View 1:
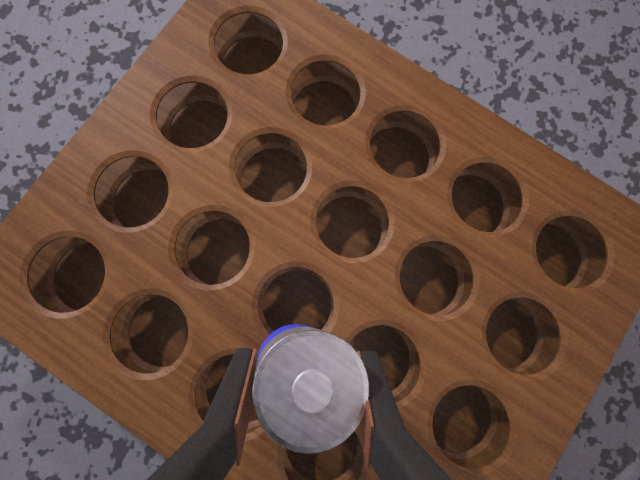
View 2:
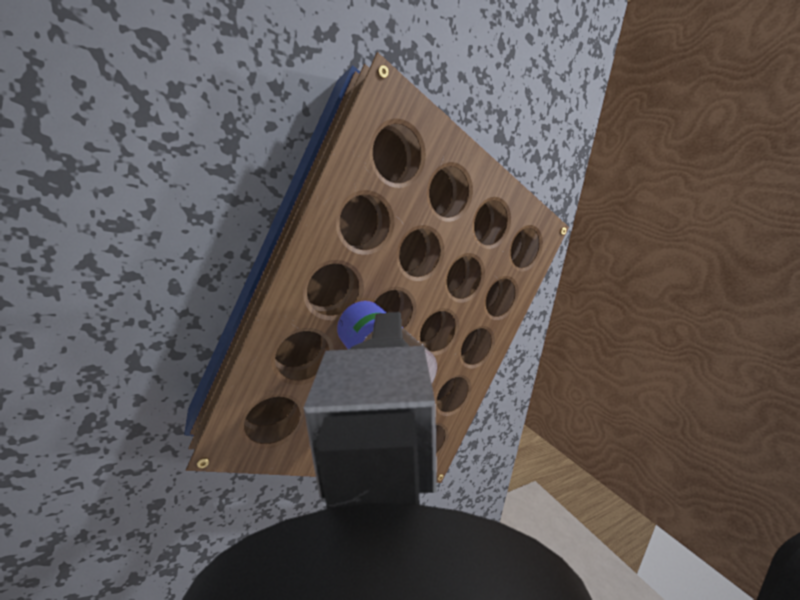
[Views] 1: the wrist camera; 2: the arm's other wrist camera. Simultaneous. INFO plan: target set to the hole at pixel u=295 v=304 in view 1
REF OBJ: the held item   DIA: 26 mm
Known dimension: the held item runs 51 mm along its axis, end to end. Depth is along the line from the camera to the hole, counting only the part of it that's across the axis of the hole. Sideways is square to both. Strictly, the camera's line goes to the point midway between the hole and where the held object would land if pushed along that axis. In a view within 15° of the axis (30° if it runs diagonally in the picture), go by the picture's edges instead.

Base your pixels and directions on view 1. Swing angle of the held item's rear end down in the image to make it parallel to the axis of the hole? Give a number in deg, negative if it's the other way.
+1
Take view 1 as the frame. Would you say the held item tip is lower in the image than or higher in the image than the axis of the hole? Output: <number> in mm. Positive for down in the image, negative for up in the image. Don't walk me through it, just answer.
+19.5
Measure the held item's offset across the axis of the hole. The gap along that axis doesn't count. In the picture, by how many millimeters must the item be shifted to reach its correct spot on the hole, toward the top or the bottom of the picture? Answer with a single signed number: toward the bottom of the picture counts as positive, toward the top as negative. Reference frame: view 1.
-19.5 mm
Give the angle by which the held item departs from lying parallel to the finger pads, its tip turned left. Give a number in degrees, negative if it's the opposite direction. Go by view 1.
+6
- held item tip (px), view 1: (295, 363)
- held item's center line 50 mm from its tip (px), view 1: (312, 390)
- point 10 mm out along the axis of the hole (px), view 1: (294, 305)
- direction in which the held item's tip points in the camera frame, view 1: [-0.14, 0.18, 0.97]
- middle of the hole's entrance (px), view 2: (392, 313)
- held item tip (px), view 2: (360, 323)
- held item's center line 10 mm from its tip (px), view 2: (368, 332)
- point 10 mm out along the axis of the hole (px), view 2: (401, 319)
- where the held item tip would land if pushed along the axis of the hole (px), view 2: (359, 322)
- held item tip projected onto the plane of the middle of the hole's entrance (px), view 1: (295, 362)
